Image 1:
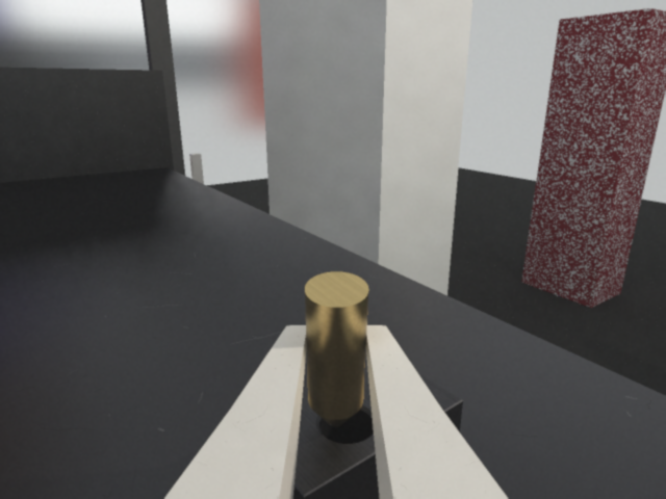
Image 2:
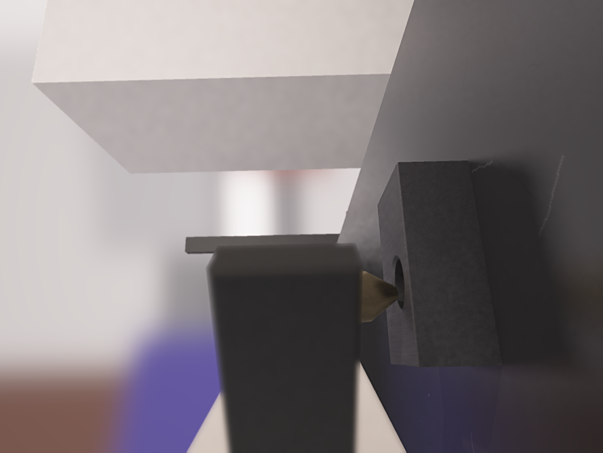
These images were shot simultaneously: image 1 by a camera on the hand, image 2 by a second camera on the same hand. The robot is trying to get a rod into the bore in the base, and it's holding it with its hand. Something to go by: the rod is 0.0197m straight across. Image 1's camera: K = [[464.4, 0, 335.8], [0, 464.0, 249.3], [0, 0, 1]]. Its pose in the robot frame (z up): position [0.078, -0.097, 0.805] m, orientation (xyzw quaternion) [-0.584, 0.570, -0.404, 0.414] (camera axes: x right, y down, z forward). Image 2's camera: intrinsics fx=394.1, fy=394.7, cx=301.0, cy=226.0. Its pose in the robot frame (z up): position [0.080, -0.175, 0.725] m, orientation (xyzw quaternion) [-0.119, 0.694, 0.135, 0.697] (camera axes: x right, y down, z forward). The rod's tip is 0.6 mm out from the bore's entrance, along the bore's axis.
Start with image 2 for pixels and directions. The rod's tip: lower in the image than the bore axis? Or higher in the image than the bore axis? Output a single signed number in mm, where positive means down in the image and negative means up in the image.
3.7
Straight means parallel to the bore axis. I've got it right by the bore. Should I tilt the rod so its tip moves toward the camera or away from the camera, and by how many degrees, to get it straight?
Tip toward the camera, 8.6°
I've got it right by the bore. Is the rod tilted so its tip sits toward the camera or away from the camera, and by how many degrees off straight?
Tip away from the camera, 8.6°
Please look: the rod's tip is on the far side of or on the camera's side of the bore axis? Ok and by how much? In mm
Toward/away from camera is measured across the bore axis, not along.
far side, 1.8 mm
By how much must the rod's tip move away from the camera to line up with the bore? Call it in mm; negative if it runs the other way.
-1.8
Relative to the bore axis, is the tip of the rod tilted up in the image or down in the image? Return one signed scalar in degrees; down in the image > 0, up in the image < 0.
-4.2
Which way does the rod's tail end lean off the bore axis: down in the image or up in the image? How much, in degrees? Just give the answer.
down, 4.2°
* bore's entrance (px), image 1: [346, 421]
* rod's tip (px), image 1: [335, 420]
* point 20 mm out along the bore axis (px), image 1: [347, 375]
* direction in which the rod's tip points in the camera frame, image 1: [-0.01, 0.88, 0.48]
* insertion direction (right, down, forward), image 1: [0.00, 0.94, 0.33]
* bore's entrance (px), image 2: [397, 283]
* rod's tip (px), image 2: [395, 293]
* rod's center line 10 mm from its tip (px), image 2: [371, 295]
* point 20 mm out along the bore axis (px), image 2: [347, 284]
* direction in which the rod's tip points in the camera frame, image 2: [0.99, -0.07, 0.15]
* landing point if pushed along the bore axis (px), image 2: [396, 293]
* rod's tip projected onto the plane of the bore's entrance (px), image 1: [335, 422]
